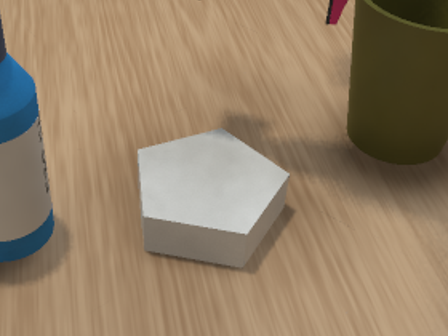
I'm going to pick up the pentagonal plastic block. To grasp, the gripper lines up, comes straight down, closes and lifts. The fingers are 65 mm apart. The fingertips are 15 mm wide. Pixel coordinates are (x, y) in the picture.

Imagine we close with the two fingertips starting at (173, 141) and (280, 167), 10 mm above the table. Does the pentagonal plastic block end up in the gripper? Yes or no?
No
